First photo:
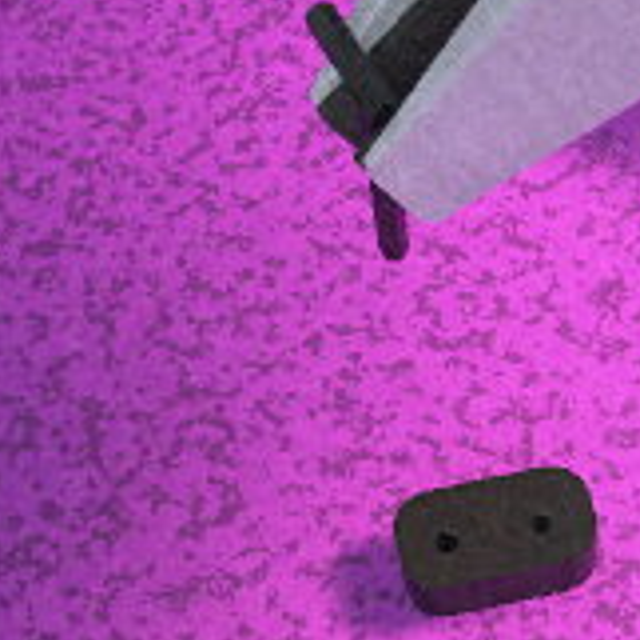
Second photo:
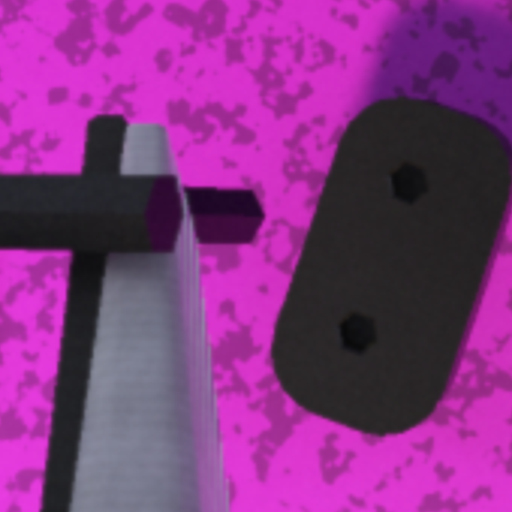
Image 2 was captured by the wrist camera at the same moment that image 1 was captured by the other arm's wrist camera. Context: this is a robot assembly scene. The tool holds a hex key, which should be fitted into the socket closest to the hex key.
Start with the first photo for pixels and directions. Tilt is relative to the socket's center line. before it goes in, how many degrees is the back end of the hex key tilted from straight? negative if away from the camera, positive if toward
+12°
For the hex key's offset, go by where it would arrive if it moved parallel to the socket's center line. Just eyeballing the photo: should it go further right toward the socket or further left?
It should go further right.
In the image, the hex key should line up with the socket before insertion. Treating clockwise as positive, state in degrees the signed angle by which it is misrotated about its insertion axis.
-19°
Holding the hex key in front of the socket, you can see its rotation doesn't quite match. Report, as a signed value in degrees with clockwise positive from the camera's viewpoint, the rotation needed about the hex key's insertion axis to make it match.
+19 degrees
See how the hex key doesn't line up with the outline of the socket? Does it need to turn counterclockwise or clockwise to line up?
clockwise
